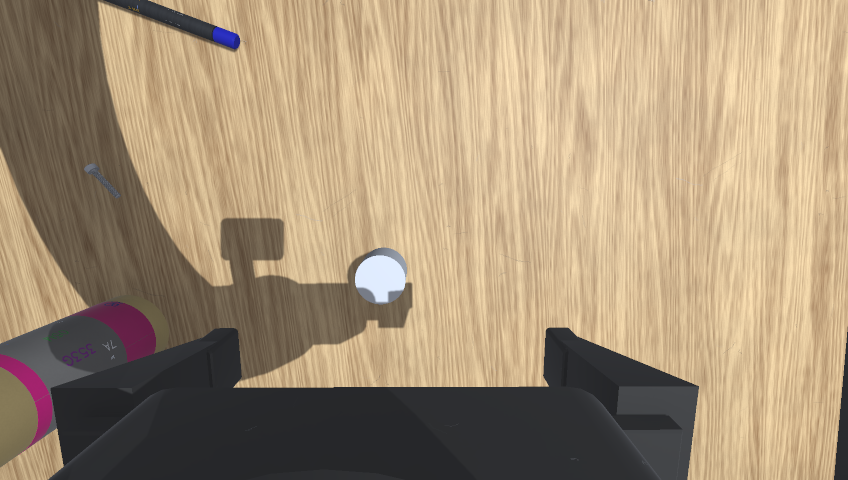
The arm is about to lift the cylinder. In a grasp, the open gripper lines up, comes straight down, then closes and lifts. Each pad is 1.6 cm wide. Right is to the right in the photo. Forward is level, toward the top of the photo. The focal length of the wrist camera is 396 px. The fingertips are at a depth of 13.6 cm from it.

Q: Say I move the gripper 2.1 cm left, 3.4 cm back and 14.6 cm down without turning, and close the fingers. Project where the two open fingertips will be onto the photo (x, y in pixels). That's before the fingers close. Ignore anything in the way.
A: (306, 306) and (451, 306)

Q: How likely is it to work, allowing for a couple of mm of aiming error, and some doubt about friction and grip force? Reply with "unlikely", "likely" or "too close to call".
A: unlikely

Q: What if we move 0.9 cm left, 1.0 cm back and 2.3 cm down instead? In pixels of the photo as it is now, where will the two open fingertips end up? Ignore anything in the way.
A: (244, 350) and (502, 350)

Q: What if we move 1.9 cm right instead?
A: (297, 353) and (600, 352)
